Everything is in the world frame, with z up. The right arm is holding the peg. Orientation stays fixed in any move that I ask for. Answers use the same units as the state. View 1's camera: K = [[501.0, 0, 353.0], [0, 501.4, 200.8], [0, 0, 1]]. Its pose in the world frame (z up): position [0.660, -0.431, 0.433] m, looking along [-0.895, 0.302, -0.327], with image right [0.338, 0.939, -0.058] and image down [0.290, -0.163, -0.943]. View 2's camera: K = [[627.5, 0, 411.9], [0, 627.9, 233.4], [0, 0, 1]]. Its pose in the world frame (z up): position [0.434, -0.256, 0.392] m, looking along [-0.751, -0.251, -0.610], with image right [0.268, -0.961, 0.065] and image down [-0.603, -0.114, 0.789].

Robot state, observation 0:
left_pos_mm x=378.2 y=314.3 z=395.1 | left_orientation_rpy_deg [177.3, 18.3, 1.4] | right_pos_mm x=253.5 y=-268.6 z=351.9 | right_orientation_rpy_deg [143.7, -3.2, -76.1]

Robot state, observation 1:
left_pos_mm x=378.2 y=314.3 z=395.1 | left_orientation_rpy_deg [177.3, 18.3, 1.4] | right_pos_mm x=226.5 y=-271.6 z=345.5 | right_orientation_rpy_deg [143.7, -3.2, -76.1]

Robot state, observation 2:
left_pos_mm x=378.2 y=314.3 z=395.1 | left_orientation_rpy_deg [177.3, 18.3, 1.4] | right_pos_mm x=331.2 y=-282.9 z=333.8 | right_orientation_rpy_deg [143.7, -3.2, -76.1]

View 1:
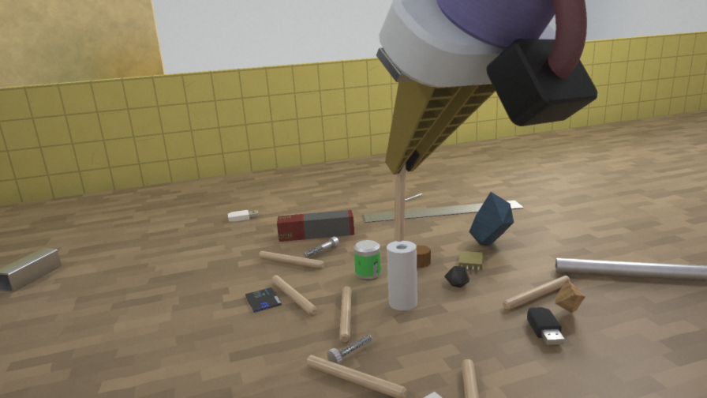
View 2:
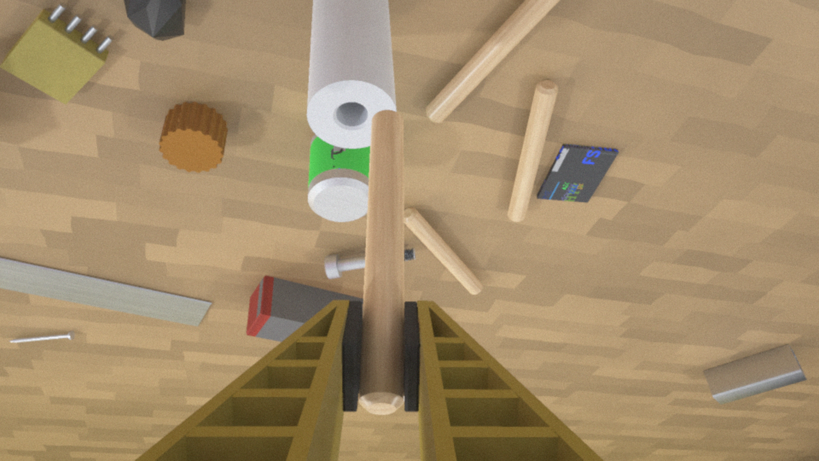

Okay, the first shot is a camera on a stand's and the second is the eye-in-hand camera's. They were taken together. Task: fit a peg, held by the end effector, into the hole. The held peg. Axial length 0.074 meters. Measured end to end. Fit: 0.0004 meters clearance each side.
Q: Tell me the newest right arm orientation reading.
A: [143.7, -3.2, -76.1]
